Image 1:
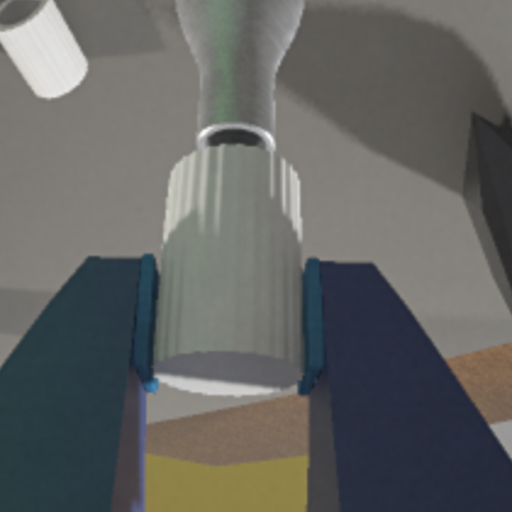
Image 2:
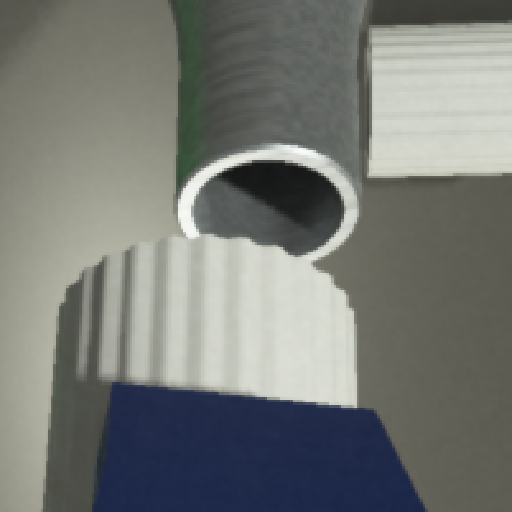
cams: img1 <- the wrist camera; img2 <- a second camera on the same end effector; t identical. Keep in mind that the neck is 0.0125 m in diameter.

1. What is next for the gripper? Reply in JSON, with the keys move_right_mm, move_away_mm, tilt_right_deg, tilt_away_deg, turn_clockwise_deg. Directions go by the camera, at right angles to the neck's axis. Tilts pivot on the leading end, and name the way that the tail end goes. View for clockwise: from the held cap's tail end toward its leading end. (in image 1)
{"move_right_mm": -0.1, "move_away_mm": 4.0, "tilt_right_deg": 0, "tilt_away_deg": 0, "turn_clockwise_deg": 0}
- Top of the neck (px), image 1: (235, 148)
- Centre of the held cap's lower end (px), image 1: (234, 184)
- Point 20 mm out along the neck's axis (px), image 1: (231, 259)
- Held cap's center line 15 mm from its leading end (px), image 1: (230, 277)
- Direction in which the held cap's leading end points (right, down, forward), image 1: [0.02, -0.91, 0.42]
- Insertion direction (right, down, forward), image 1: [0.02, -0.91, 0.41]
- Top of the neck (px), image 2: (267, 213)
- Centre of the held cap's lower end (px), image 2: (206, 329)
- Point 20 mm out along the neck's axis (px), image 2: (268, 475)
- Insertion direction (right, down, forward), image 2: [0.02, -0.91, 0.40]
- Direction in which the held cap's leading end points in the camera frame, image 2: [0.02, -0.92, 0.40]
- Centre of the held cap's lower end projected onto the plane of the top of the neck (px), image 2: (208, 205)
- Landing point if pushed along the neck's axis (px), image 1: (235, 132)
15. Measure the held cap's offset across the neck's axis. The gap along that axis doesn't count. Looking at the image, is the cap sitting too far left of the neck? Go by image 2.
Yes
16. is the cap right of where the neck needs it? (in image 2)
no
